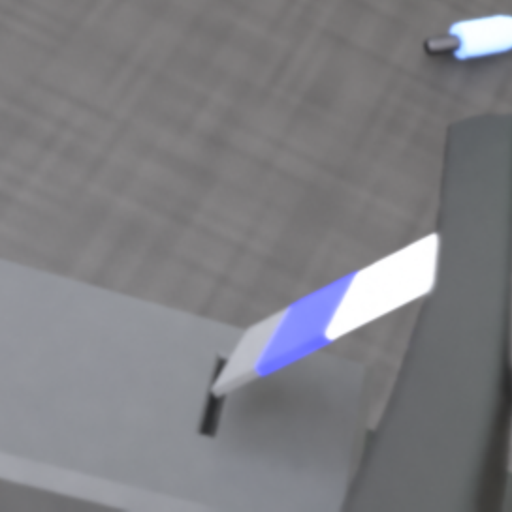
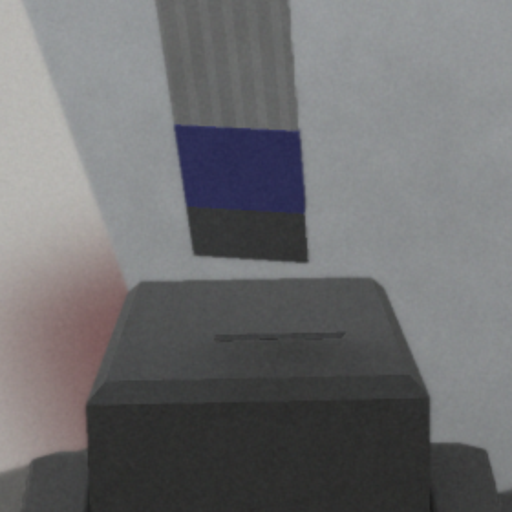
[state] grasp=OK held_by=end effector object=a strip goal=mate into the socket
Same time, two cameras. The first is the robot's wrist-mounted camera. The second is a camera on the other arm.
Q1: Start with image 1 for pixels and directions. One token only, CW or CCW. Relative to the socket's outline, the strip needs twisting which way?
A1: CCW
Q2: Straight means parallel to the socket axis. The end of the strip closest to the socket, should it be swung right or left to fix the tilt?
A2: It should be swung right.
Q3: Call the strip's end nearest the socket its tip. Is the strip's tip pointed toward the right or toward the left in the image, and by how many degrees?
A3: Toward the left, 32°
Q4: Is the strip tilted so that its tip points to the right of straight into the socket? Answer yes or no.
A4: no
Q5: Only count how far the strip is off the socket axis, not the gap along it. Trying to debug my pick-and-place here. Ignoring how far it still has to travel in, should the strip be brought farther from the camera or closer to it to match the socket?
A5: Farther
